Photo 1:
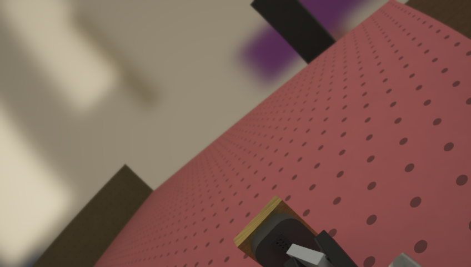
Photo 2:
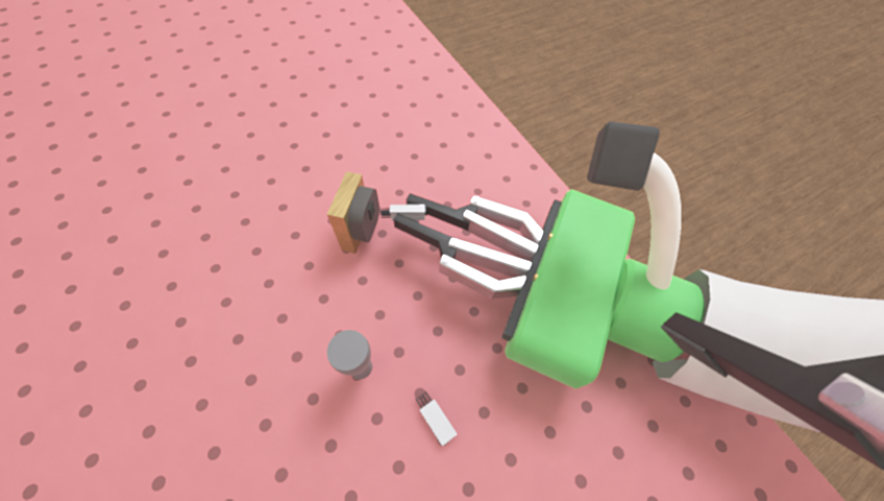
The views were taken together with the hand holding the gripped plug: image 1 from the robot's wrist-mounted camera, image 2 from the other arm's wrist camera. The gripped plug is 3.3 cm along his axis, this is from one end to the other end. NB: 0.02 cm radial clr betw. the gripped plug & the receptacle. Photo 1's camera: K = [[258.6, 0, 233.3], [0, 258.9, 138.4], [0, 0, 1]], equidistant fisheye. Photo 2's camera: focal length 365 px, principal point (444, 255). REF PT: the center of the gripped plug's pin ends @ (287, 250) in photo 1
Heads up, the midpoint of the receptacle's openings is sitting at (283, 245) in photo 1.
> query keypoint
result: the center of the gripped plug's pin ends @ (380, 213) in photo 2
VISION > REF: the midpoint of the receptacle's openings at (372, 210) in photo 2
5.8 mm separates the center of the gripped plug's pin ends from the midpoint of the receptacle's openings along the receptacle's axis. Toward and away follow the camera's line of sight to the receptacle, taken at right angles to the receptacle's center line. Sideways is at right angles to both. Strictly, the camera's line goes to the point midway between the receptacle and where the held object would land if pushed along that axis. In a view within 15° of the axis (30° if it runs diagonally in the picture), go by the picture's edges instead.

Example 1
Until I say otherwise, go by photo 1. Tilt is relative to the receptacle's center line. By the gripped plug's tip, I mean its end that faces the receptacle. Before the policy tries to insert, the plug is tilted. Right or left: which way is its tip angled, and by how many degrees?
Left, 15 degrees

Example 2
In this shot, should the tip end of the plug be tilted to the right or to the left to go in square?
It should be tilted to the right.

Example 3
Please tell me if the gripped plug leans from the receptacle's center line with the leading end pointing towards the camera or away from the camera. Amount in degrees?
away, 2 degrees

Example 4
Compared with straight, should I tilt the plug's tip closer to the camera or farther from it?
Closer to the camera.
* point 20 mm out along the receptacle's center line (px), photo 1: (297, 261)
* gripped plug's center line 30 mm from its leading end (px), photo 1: (323, 263)
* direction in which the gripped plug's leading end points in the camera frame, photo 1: [-0.36, 0.16, 0.92]
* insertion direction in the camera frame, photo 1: [-0.20, -0.04, 0.98]
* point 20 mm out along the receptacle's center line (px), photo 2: (398, 216)
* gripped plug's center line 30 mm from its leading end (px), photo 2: (421, 212)
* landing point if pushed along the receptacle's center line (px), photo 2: (372, 211)
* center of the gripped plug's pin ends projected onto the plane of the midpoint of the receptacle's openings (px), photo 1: (283, 246)

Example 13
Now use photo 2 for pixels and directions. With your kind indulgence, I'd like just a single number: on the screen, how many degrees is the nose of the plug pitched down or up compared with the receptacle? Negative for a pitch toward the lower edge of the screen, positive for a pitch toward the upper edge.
-13°

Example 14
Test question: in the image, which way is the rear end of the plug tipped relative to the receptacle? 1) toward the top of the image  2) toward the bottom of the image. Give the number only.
1
